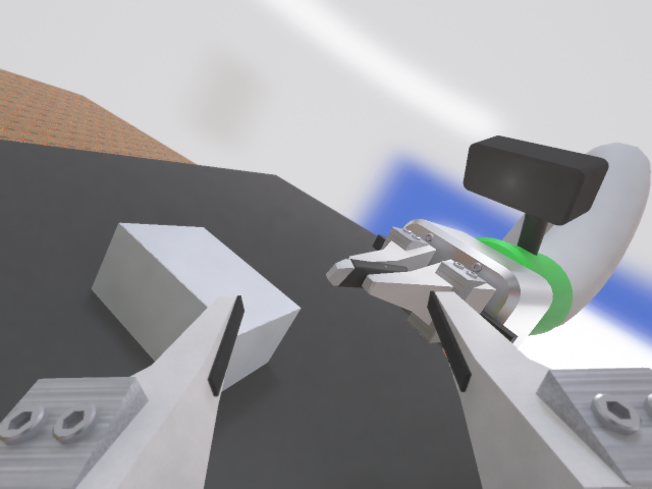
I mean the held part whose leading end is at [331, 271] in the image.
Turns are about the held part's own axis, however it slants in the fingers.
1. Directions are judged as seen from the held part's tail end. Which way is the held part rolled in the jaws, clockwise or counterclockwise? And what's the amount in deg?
Counterclockwise, 19°
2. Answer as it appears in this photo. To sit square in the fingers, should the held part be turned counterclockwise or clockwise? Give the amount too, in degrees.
Counterclockwise, 19°
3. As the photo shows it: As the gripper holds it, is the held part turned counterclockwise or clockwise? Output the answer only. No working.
Clockwise
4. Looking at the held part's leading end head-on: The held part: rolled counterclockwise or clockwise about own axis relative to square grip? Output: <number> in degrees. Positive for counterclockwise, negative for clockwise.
-19
